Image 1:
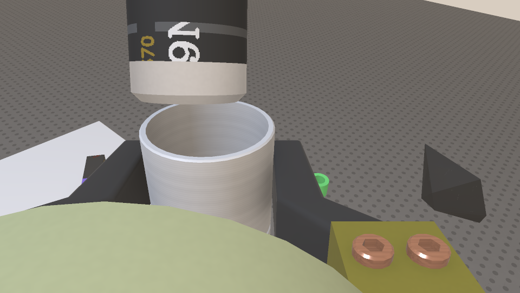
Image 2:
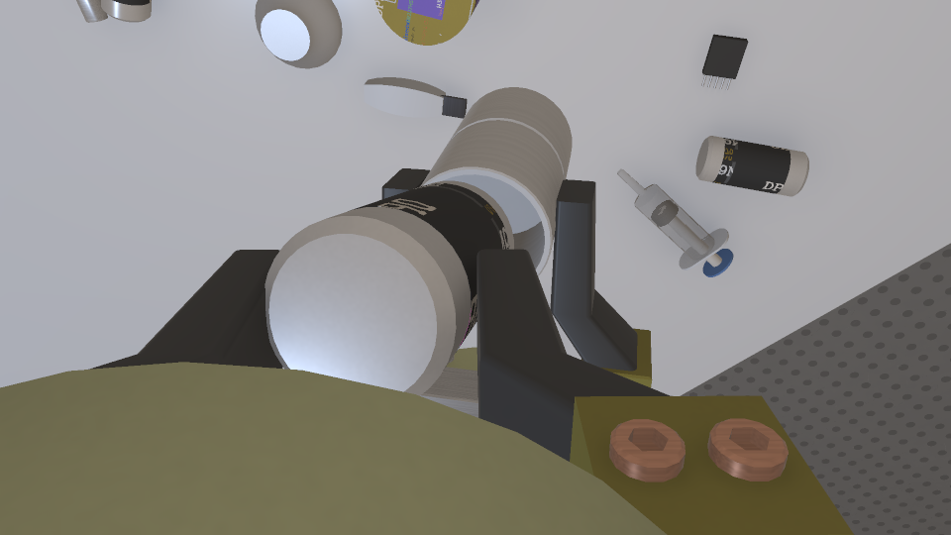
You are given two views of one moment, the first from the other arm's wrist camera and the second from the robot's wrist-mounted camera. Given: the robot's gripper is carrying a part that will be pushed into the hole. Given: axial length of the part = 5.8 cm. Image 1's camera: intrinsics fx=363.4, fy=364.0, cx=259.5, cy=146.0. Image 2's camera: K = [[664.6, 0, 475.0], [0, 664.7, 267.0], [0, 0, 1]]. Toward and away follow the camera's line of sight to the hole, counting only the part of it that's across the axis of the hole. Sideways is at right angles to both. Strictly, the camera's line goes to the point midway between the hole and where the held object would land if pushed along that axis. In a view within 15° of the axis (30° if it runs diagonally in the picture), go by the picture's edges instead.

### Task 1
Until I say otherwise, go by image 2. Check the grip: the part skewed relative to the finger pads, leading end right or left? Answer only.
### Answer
Right
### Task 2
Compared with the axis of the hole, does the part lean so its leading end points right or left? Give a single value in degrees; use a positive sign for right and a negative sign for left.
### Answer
+7.1
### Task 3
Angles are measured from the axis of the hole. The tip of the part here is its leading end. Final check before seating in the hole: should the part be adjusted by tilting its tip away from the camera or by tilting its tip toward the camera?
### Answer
It should be adjusted by tilting its tip 18.0° toward the camera.
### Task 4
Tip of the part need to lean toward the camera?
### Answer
Yes
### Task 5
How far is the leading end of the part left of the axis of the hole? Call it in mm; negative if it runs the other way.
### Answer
+4.3
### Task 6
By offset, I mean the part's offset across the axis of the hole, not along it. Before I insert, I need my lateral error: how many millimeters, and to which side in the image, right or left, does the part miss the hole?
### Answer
4.3 mm, left
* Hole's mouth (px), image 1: (208, 124)
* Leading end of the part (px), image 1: (190, 100)
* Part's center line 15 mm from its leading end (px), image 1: (189, 35)
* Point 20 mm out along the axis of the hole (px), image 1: (203, 43)
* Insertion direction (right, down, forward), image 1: [-0.02, 0.86, 0.51]
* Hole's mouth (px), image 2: (477, 237)
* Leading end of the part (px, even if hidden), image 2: (452, 243)
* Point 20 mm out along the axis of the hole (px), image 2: (457, 286)
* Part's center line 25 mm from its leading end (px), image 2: (421, 267)
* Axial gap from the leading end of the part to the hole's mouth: 5.8 mm
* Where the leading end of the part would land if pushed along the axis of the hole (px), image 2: (458, 230)
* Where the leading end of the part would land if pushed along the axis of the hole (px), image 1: (192, 121)
